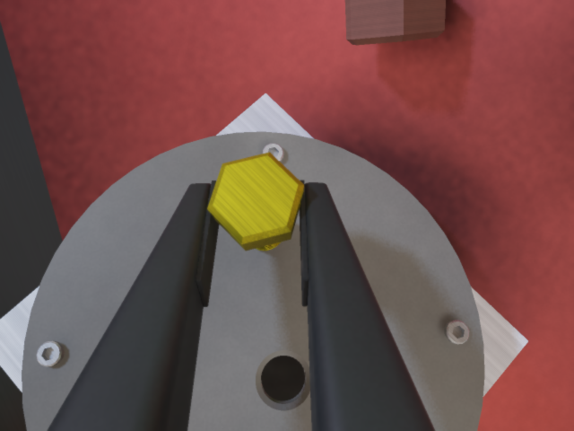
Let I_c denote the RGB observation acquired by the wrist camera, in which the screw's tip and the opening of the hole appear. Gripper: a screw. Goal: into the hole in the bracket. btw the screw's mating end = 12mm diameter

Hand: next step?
Swing the screw's tail end 3° right, pivoting on its leading end. Shift the screw 6 mm right and 41 mm toward the bottom of the picture. Then push it straight in.
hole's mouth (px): (283, 379)
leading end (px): (264, 231)
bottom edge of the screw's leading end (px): (264, 250)
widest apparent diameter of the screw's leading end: 39 px
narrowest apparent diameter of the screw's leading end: 38 px
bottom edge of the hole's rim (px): (283, 404)
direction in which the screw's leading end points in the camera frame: [0.00, 0.25, 0.97]
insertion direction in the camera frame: [-0.04, 0.25, 0.97]
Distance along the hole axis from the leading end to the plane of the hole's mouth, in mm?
Unclear from nearly end-on: roughly 0 to 4 mm. A look from the side would help.
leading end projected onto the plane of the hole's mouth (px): (264, 231)
